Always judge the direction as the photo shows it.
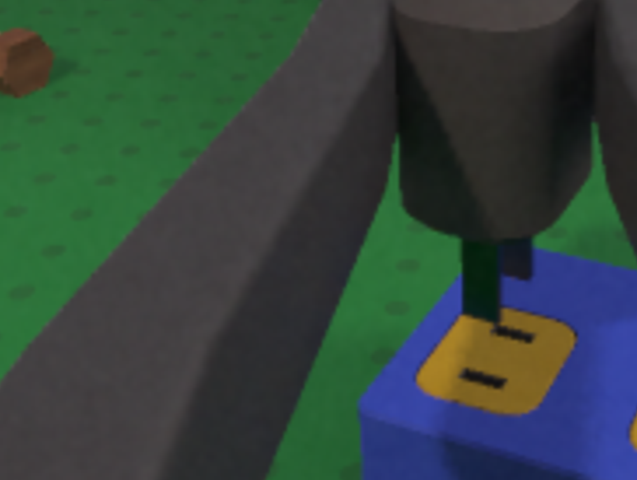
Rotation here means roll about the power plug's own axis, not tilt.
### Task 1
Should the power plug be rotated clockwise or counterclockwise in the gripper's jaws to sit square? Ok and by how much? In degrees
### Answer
Counterclockwise, 23.1 degrees

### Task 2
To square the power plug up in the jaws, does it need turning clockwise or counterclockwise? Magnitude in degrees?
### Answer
Counterclockwise, 23.1 degrees
